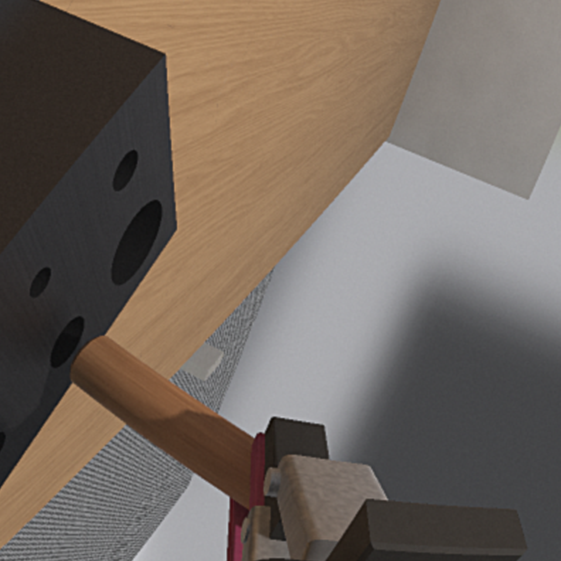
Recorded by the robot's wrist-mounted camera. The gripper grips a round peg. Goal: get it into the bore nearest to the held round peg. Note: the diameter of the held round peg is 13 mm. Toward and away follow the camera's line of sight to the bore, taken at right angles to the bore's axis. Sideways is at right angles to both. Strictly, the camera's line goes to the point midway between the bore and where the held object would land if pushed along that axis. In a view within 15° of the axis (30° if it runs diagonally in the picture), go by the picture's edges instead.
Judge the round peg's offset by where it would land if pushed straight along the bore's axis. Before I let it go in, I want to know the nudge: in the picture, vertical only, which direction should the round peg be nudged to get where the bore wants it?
Up

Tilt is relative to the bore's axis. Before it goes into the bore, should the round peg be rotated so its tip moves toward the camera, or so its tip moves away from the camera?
It should be rotated so its tip moves toward the camera.

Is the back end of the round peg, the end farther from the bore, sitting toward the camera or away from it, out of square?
Toward the camera

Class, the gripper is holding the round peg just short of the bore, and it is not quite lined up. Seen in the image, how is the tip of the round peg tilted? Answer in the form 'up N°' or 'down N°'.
up 7°

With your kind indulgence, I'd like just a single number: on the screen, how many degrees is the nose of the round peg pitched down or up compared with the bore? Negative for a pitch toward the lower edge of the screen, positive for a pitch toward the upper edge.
+7°
